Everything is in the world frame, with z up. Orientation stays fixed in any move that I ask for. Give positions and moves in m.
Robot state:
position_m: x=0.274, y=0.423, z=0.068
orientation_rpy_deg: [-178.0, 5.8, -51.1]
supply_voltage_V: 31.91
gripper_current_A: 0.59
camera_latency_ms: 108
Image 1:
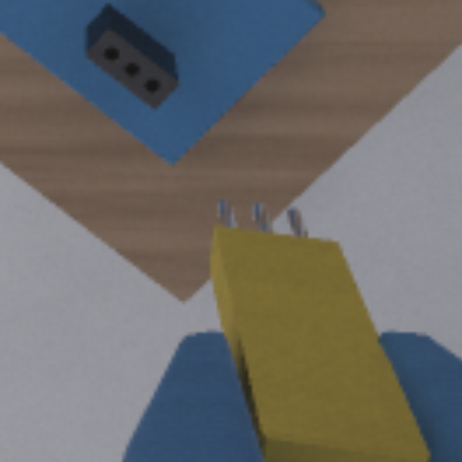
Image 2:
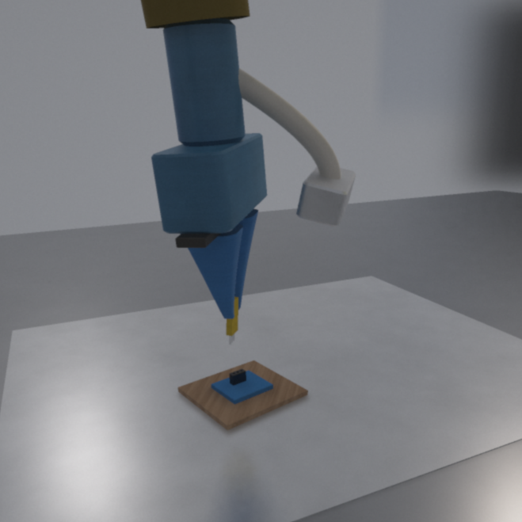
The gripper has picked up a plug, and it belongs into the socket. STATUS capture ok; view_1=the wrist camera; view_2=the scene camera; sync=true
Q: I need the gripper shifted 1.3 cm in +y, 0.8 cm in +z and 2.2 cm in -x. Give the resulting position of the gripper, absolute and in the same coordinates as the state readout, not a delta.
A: x=0.252, y=0.436, z=0.076

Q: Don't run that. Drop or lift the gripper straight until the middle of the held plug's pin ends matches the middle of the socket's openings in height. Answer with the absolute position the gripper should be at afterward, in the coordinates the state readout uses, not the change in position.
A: x=0.274, y=0.423, z=0.038
